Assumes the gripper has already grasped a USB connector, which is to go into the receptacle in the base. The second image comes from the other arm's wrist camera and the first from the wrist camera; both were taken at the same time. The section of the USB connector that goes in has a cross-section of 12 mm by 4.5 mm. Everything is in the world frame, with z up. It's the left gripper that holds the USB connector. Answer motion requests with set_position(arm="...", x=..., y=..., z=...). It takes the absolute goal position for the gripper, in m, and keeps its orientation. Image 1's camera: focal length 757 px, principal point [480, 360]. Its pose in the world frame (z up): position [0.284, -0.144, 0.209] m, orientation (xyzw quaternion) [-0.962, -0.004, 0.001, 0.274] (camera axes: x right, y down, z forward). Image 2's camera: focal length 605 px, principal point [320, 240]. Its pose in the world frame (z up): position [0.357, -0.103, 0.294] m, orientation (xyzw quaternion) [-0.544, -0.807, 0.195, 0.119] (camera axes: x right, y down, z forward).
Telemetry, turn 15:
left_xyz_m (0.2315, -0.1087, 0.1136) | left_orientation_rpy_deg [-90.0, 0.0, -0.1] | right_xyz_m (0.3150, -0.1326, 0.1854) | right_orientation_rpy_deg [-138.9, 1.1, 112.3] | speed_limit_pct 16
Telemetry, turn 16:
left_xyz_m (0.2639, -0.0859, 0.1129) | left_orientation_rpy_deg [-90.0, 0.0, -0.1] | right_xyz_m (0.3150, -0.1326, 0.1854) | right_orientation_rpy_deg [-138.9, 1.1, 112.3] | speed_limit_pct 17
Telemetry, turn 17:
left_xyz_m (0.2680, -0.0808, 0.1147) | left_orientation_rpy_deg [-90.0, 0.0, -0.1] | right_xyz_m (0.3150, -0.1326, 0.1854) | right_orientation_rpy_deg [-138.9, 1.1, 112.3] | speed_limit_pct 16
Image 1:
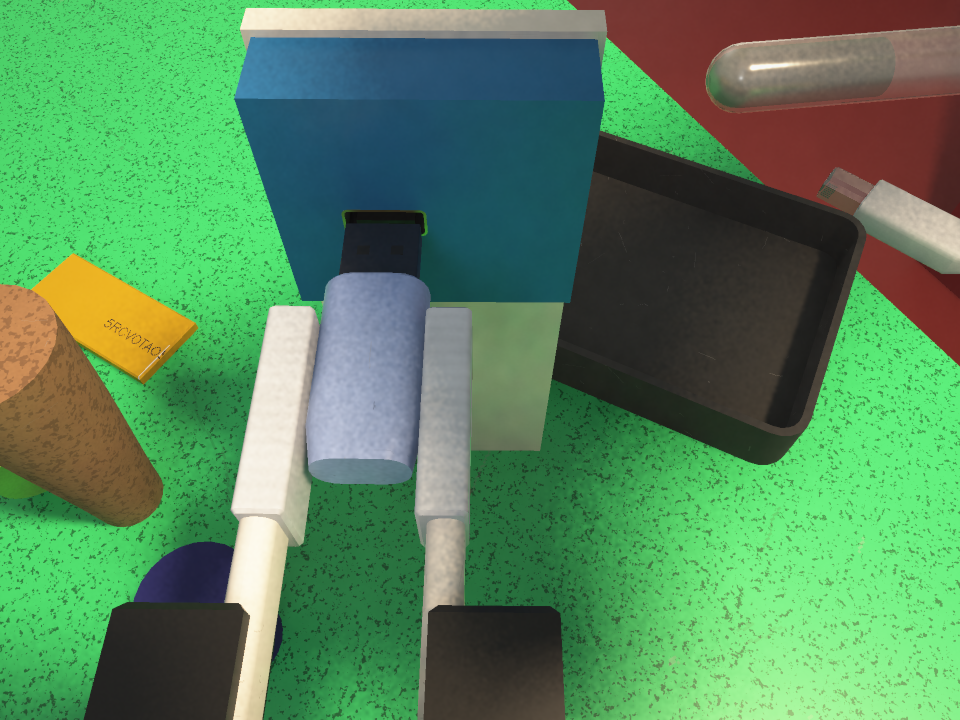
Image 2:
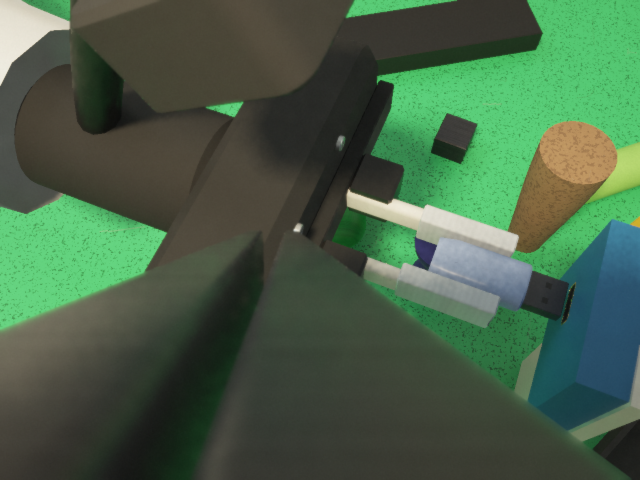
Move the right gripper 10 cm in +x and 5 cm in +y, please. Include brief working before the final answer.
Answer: Now at (0.3150, -0.1326, 0.1854)
Move by (0.1000, 0.0500, 0.0000)
x: 0.3150 + 0.1000 = 0.4150
y: -0.1326 + 0.0500 = -0.0826
z: 0.1854 + 0.0000 = 0.1854
Answer: set_position(arm="right", x=0.4150, y=-0.0826, z=0.1854)
